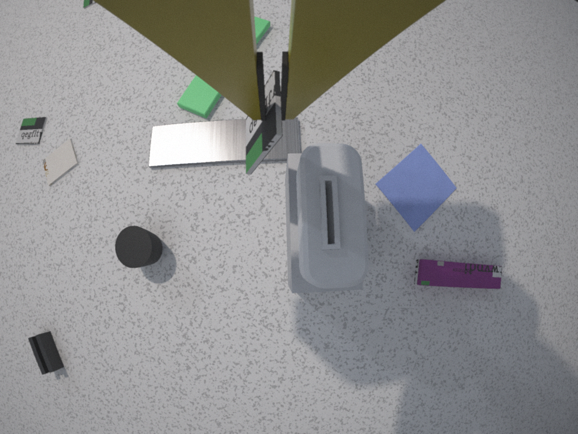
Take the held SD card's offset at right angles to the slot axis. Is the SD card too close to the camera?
No.
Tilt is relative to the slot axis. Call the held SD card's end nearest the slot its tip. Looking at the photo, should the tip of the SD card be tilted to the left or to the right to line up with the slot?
To the right.
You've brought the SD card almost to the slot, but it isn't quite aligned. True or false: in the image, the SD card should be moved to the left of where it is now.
False
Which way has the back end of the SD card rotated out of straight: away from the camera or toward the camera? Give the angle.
Away from the camera, 9°
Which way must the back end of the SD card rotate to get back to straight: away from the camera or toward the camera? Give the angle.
Toward the camera, 9°
